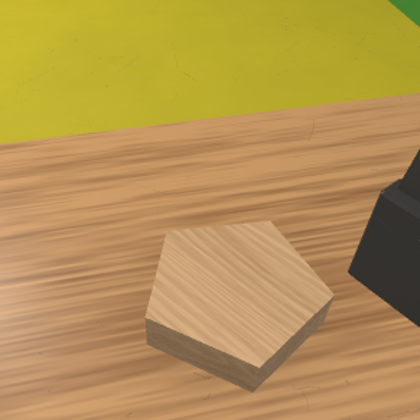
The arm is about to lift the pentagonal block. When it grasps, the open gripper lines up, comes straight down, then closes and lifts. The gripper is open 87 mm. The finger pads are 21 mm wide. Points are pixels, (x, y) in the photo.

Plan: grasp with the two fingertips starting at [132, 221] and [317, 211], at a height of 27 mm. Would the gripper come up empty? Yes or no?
Yes
